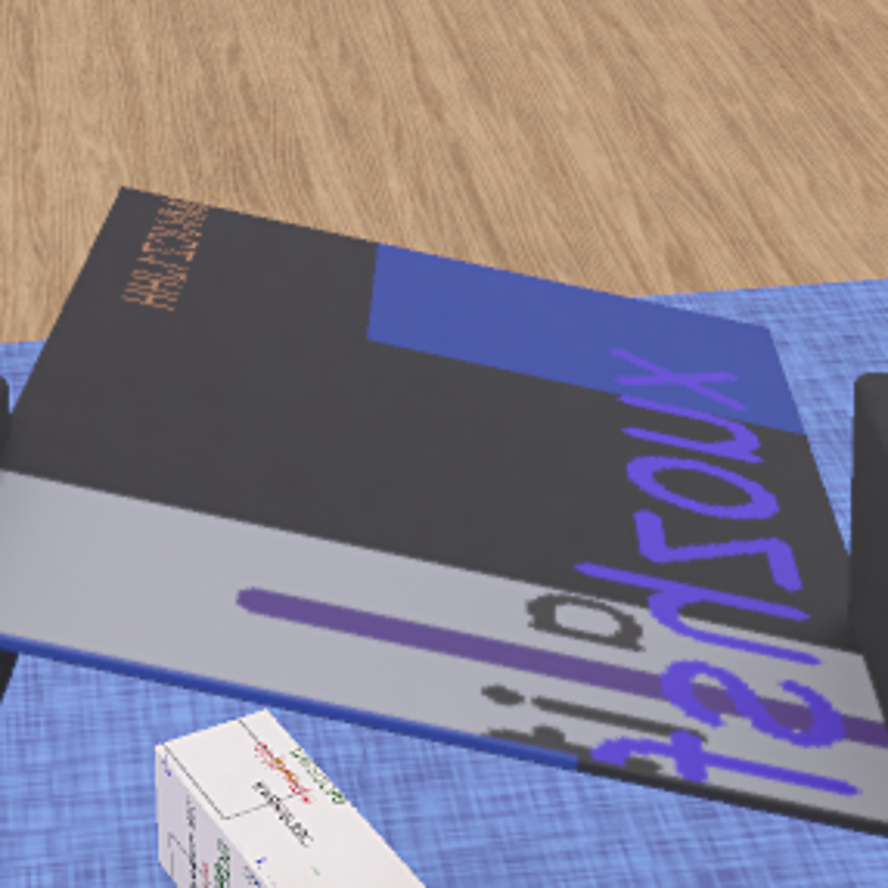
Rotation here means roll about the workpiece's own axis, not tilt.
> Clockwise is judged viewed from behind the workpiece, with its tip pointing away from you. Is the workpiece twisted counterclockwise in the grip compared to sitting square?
No
